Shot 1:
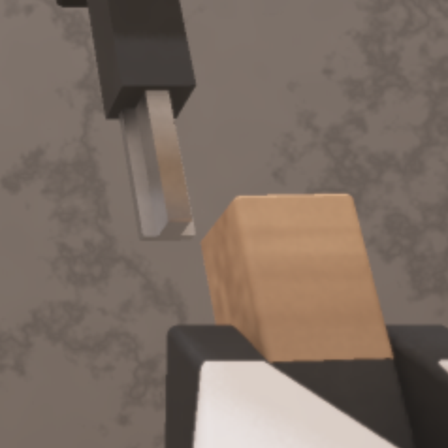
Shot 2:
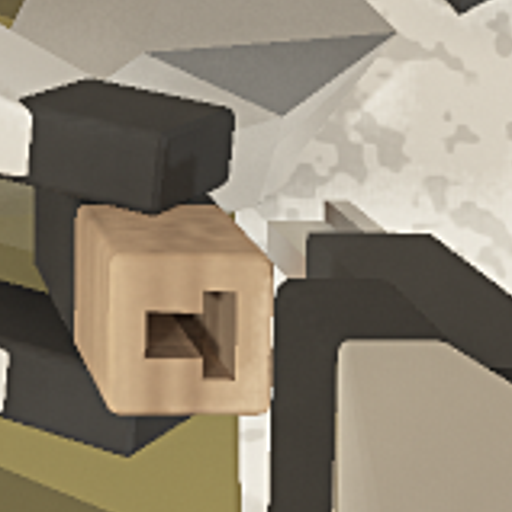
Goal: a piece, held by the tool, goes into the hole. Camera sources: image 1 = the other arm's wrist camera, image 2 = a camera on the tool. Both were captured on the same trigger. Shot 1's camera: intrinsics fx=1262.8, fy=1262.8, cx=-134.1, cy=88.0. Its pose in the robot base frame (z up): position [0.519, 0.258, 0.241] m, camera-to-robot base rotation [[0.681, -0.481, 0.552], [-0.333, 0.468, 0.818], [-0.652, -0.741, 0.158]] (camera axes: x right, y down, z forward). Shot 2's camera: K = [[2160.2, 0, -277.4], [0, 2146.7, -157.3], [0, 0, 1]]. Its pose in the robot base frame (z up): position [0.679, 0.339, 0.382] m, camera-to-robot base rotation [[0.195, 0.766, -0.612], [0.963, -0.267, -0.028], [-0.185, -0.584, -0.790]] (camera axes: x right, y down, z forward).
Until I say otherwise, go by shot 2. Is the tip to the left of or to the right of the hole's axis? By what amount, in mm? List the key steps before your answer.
Tip at (305, 237), hole at (191, 336)
Gap along the axis ≈ 2.0 mm
Pushed straight in, it lands at (299, 231)
Its miss has a component of 106.2 px right
Scale that way ≈ 13.24 px/mm
Offset = 106.2 / 13.24 = 8.0 mm
Answer: right, 8.0 mm
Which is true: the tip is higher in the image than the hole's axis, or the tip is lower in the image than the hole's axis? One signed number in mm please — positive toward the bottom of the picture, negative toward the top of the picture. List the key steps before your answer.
Tip at (305, 237), hole at (191, 336)
Gap along the axis ≈ 2.0 mm
Pushed straight in, it lands at (299, 231)
Its miss has a component of 104.9 px toward the top of the picture
Scale that way ≈ 12.94 px/mm
Offset = 104.9 / 12.94 = 8.1 mm
Answer: -8.1
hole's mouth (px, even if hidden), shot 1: (273, 217)
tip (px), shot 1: (172, 231)
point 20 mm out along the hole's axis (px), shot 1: (236, 52)
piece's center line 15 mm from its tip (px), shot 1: (151, 110)
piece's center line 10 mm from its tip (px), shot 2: (342, 272)
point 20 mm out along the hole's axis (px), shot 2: (252, 422)
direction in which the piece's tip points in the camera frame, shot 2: [0.01, -0.06, 1.00]
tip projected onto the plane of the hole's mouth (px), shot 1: (175, 247)
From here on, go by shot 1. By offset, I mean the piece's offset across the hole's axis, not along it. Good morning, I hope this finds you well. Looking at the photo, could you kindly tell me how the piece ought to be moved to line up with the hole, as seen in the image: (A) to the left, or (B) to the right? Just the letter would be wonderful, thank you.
B
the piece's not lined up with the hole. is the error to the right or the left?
to the left
